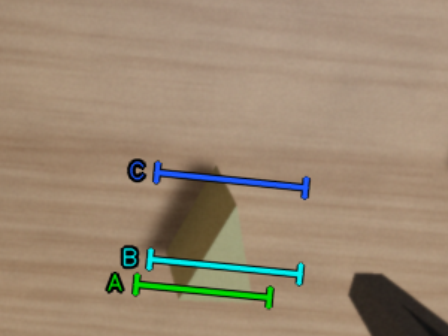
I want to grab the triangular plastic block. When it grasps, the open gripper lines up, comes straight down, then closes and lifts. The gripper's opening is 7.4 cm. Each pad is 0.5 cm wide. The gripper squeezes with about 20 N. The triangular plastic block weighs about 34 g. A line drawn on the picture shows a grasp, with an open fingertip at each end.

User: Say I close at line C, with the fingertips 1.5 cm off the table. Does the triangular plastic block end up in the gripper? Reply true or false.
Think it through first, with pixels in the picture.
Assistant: Open fingertips: [157, 172] and [305, 187]
Way in: clear.
The fingers overlap it by 1.8 cm from their tips.
Width at the pads: 0.1 cm
Once gripped, the pads press on it about 15° from head-on.
Weight: about 34 g
Center of mass: [212, 247], 4.0 cm horizontally from the middle of where it's gripped
The pads can hold that.
Answer: true
